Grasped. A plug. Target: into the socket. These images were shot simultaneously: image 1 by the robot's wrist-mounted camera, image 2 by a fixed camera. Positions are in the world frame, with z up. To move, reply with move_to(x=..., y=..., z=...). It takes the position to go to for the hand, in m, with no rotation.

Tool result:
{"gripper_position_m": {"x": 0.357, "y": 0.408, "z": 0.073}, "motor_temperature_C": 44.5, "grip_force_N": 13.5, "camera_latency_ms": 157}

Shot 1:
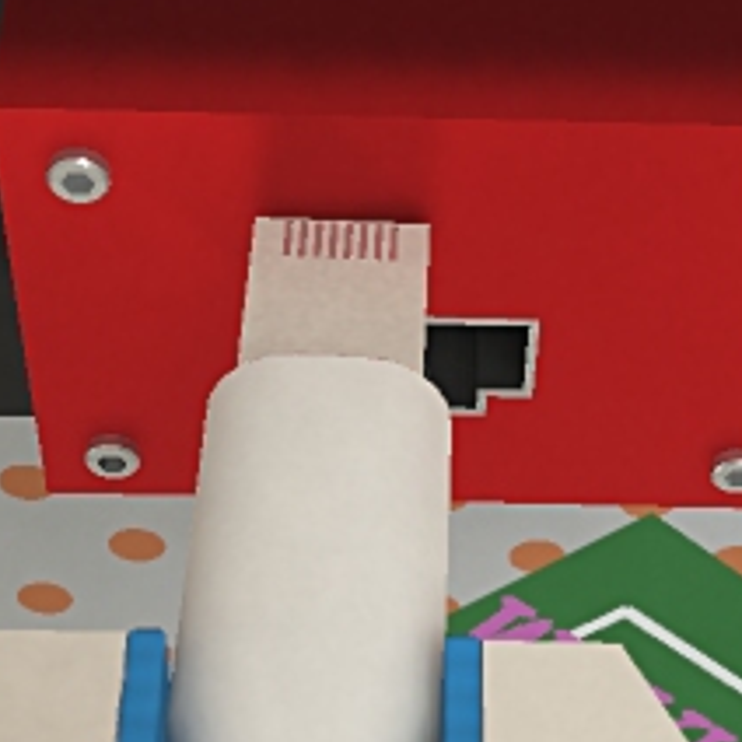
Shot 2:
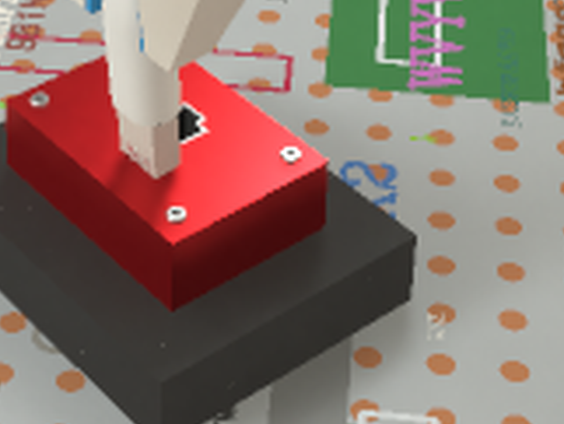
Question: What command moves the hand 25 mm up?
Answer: move_to(x=0.357, y=0.408, z=0.098)
